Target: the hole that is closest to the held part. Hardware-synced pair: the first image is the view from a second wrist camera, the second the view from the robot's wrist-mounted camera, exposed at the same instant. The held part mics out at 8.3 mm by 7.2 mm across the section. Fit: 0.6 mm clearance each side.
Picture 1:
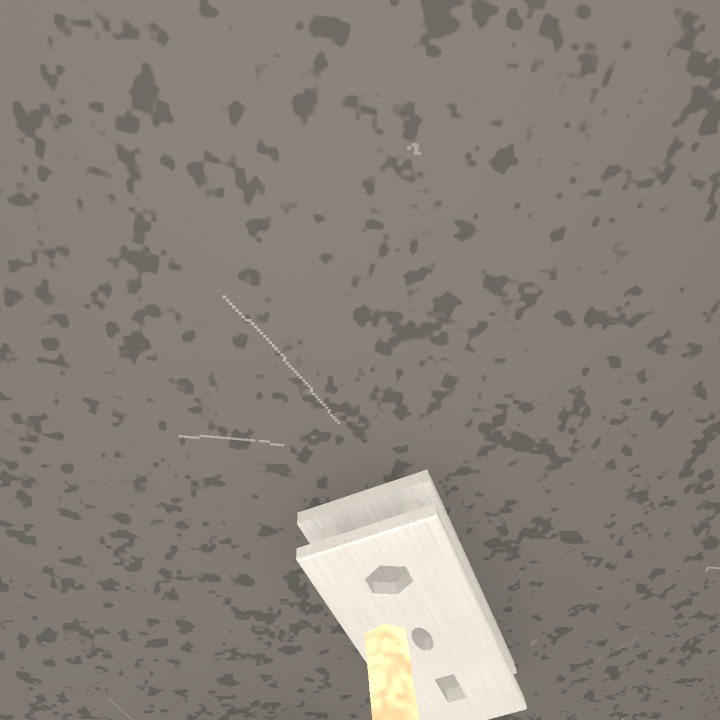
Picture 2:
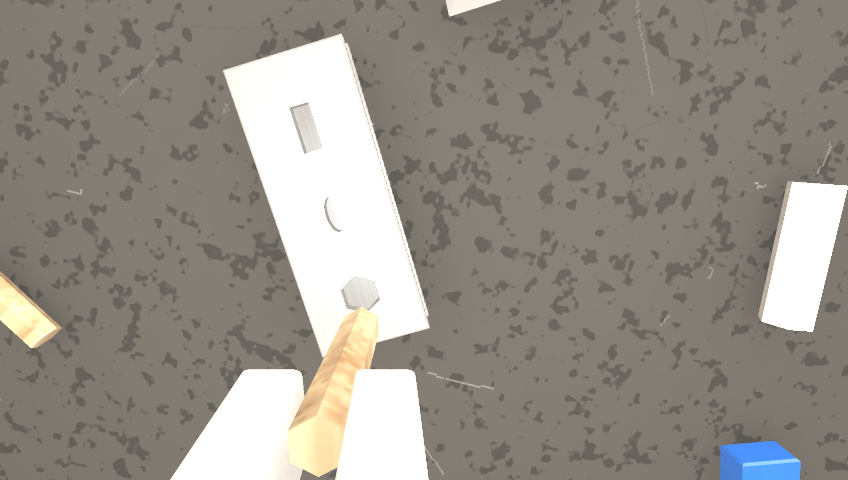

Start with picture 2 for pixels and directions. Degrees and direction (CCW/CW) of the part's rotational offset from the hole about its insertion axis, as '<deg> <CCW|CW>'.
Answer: 16 CW
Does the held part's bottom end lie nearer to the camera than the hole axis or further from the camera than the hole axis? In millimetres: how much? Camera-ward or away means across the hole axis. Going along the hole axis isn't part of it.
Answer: Further, 2 mm
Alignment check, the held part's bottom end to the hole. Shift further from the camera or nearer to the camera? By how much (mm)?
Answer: Nearer, 2 mm
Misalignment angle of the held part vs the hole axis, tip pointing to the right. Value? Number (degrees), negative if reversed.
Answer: 1
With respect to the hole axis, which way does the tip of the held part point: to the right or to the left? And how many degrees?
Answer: Right, 1 degree
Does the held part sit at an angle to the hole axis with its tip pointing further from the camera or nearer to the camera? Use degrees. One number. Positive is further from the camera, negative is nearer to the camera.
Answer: 1
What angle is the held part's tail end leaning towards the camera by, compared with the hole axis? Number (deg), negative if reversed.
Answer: 1
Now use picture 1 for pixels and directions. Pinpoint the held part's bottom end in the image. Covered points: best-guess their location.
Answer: x=385, y=637
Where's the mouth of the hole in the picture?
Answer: x=389, y=581
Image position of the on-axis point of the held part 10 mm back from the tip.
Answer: x=392, y=693
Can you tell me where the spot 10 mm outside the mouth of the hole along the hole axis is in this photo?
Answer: x=394, y=626
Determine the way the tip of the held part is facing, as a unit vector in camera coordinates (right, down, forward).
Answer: [-0.08, -0.55, 0.83]
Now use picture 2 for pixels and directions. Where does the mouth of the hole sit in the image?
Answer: x=360, y=295
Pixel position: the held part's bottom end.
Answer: x=361, y=325
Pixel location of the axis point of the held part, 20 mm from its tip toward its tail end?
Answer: x=347, y=364
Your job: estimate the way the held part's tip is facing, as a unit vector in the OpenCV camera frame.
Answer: [0.01, -0.16, 0.99]
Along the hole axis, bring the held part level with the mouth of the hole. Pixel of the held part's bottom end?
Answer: x=368, y=304
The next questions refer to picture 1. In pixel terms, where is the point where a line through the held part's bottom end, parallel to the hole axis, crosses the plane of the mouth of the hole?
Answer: x=379, y=574
